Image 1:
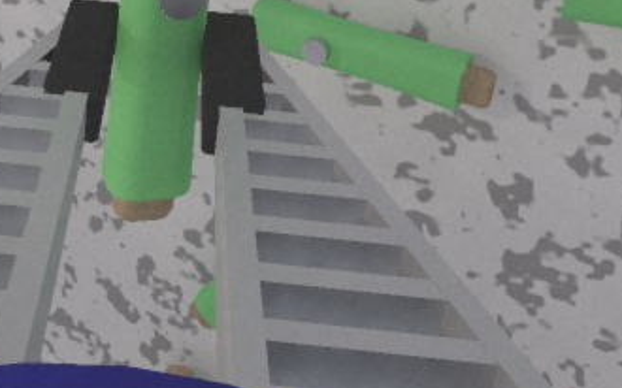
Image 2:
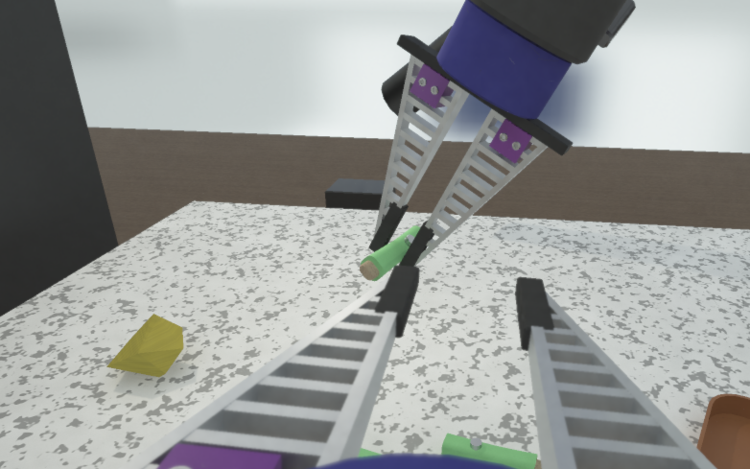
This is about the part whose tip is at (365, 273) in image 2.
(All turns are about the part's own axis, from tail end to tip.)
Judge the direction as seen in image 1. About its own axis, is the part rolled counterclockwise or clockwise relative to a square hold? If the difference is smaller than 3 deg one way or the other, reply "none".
counterclockwise
